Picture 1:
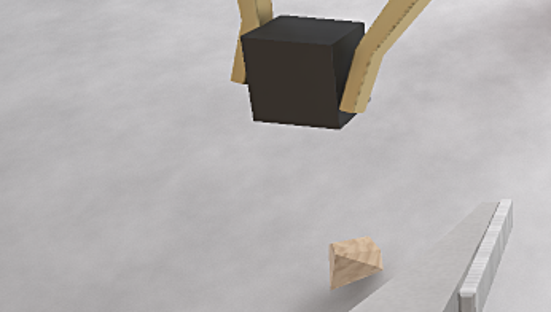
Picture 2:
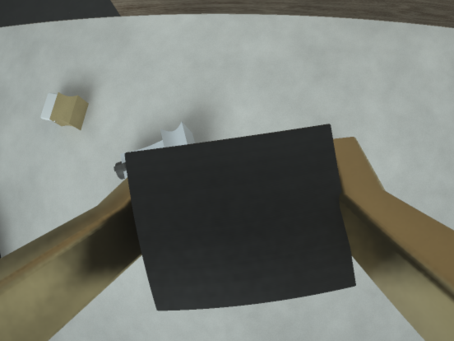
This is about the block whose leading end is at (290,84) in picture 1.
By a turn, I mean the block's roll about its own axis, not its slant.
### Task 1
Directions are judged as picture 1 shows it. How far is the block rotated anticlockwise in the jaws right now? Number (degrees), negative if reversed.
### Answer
8
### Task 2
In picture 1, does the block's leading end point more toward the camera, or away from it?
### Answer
toward
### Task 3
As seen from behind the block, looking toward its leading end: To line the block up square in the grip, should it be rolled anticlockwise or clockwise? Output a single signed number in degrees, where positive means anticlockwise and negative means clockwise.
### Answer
8
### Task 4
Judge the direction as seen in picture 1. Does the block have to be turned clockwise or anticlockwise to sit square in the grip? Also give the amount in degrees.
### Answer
clockwise, 8°
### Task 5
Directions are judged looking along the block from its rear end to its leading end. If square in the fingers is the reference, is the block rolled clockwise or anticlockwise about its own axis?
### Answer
clockwise
